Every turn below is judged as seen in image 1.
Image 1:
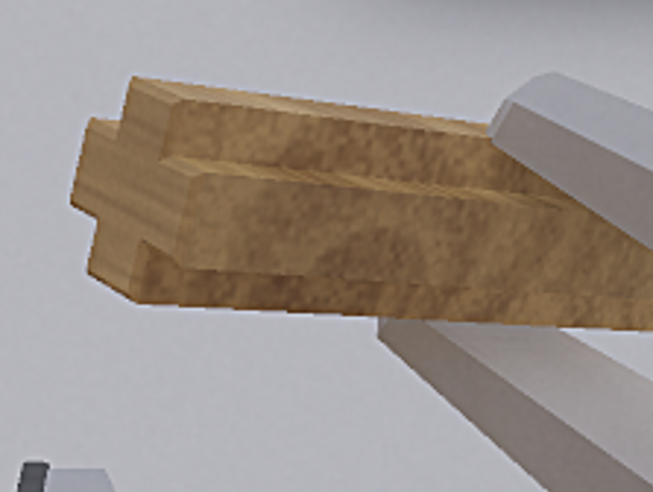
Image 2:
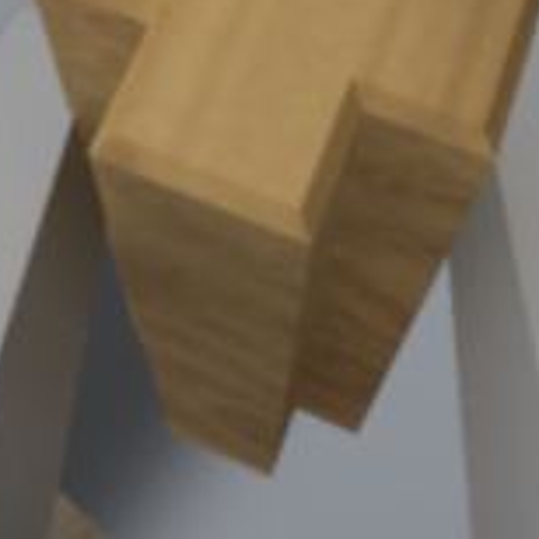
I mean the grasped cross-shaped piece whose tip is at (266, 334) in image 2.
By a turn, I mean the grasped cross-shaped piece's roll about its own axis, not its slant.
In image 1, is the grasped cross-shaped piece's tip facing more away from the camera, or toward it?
Toward
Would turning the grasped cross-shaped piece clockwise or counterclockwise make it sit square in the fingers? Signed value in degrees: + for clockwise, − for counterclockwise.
19.3
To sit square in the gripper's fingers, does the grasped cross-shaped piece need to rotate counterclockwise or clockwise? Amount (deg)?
19.3 degrees clockwise
